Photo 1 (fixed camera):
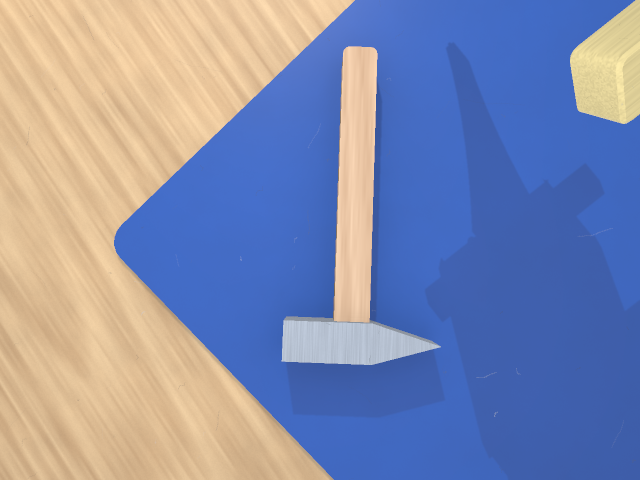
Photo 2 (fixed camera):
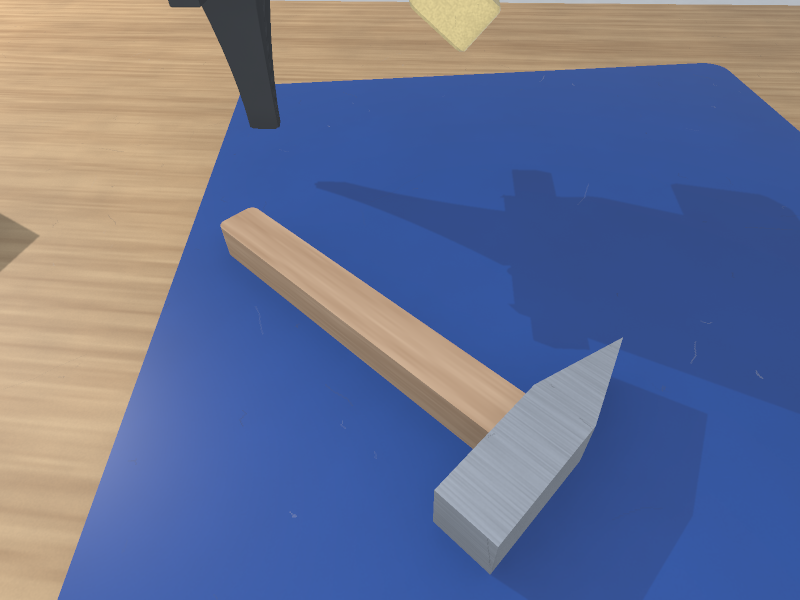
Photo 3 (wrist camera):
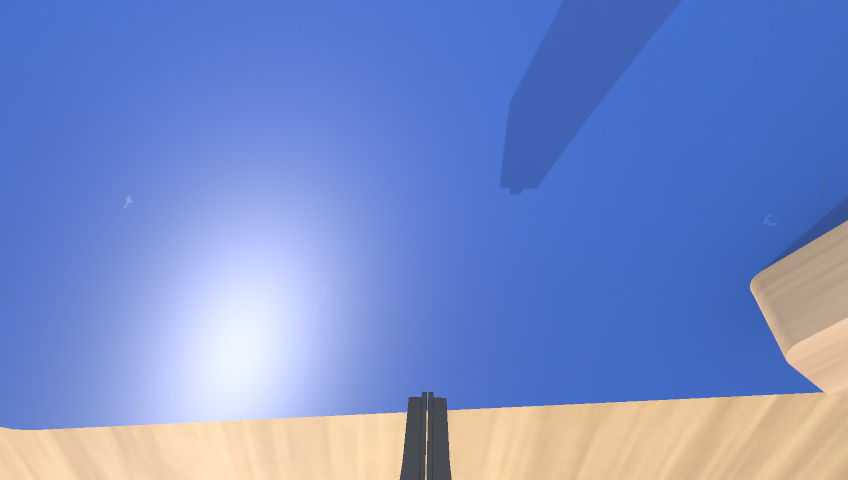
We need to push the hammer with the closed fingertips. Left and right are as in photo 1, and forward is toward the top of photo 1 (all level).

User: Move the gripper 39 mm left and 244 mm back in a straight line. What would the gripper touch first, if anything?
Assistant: Nothing
